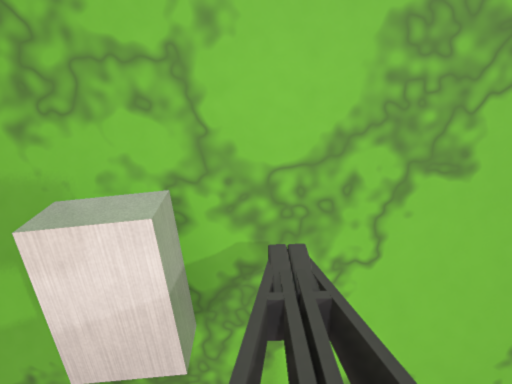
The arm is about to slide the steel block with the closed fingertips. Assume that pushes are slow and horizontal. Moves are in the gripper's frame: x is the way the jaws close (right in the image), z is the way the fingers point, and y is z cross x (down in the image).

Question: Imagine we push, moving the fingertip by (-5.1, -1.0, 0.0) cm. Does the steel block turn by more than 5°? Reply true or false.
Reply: true
